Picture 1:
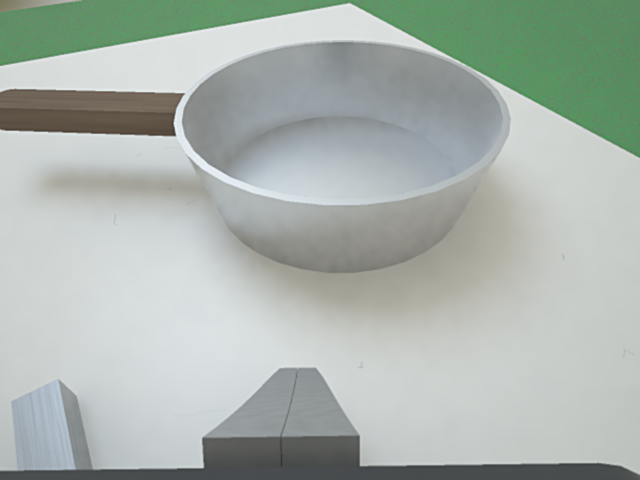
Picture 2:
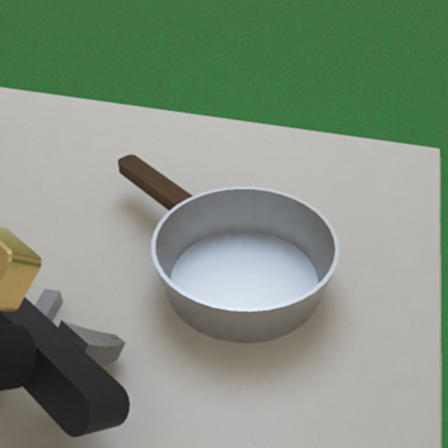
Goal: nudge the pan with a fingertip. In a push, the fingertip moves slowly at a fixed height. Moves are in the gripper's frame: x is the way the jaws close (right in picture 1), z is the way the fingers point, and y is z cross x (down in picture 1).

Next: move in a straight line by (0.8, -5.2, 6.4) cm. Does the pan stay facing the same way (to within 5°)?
Yes

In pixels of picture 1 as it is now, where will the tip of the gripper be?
(319, 224)

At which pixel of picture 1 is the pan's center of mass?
(327, 154)

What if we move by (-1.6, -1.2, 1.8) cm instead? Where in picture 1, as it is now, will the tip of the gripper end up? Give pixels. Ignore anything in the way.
(259, 336)

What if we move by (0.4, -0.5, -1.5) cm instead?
(306, 396)

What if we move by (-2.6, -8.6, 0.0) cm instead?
(209, 135)

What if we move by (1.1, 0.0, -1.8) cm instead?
(330, 416)

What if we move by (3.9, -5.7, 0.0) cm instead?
(413, 220)
